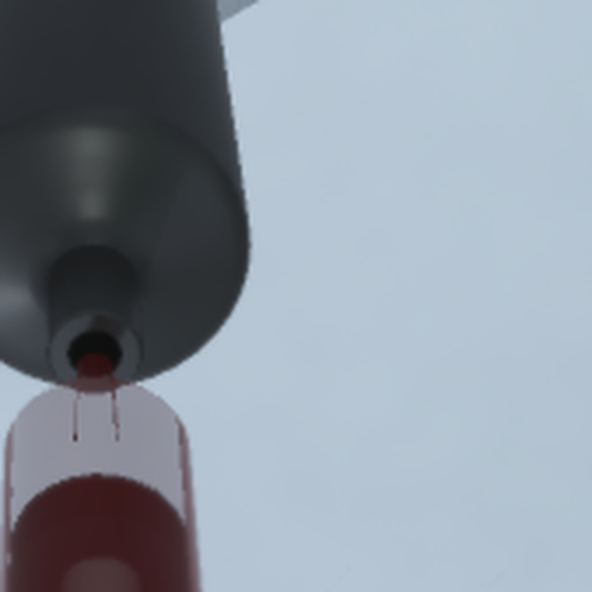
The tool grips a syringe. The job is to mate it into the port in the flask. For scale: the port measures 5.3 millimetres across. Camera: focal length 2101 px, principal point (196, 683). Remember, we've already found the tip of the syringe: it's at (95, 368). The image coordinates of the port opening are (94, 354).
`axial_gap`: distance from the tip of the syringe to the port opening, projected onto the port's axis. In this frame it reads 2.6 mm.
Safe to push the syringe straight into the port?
Yes. It's lined up and straight, so slide it straight in.
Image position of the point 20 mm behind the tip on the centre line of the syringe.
(98, 487)
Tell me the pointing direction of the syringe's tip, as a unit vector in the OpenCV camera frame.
[-0.05, -0.64, 0.77]
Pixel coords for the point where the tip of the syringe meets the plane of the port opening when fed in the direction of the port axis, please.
(94, 354)
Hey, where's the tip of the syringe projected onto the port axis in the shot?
(95, 368)
